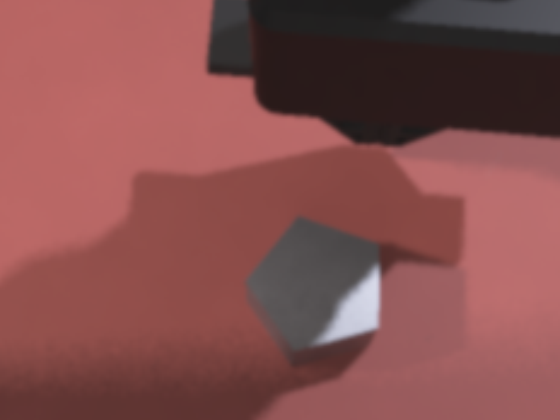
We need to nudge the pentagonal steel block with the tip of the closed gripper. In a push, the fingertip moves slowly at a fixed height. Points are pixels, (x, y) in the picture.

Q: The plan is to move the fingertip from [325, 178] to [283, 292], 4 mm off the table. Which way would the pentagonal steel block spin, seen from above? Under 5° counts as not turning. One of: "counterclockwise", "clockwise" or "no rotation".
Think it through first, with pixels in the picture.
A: In the picture, it goes mostly down.
The center of mass is at [316, 294]. Projected to the push's height, it's at [315, 300].
The push's line passes left of the center of mass.
Pushing down, left of the center of mass, turns it counterclockwise.
Answer: counterclockwise
